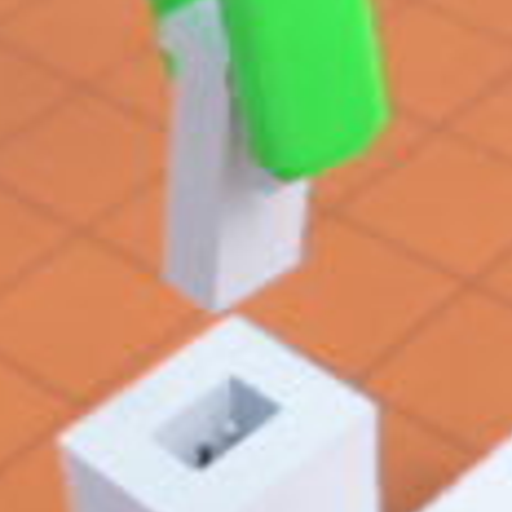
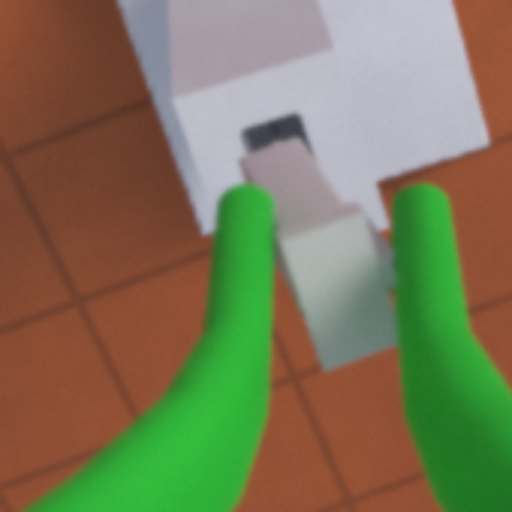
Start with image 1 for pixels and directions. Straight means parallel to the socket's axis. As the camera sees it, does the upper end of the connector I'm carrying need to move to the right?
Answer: No
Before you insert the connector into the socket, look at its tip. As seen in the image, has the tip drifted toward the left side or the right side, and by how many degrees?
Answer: The left side, 7.1 degrees
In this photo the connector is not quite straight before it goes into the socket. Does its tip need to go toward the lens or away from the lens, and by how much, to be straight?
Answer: Toward the lens, 3.4°
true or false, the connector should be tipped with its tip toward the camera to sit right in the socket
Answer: true
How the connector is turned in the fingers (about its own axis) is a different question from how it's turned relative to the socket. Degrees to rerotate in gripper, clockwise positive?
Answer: +17.3°
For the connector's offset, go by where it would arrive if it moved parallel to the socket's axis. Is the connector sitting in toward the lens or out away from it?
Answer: out
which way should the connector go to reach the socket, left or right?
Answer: left
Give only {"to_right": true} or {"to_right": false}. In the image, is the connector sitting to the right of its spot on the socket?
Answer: {"to_right": true}
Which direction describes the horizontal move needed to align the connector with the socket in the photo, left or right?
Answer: Left
